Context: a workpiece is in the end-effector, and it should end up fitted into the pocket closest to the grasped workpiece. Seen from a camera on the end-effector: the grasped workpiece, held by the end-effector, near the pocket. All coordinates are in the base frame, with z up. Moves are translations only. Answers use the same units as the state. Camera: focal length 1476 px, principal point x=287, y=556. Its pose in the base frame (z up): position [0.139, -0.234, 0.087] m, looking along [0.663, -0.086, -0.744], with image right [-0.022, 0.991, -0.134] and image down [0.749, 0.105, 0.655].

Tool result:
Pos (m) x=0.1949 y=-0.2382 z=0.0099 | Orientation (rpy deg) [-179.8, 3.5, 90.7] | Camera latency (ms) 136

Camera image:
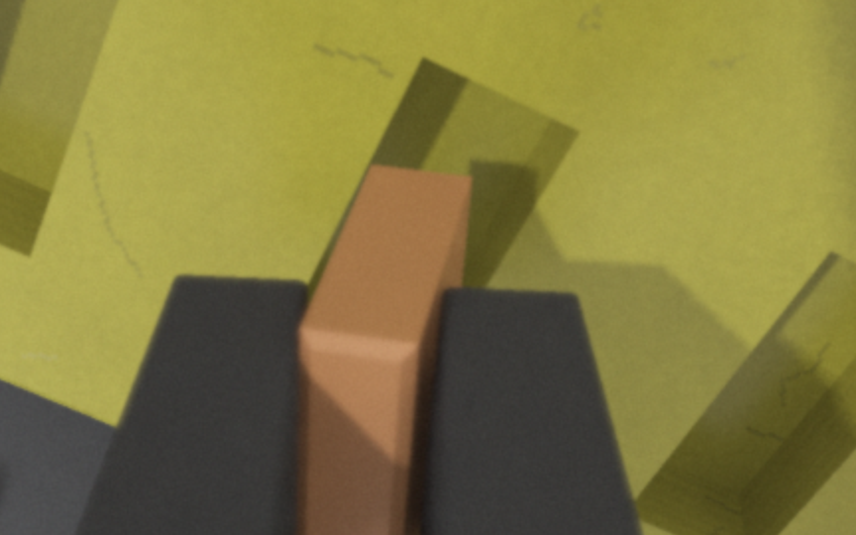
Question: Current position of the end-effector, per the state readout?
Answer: x=0.1949 y=-0.2382 z=0.0099

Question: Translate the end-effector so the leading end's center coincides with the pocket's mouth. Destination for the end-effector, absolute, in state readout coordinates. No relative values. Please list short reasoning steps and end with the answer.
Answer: Now at x=0.1949 y=-0.2382 z=0.0099
Move by x=-0.0007 y=-0.0005 z=-0.0065
x: 0.1949 - 0.0007 = 0.1942
y: -0.2382 - 0.0005 = -0.2387
z: 0.0099 - 0.0065 = 0.0034
So: x=0.1942 y=-0.2387 z=0.0034
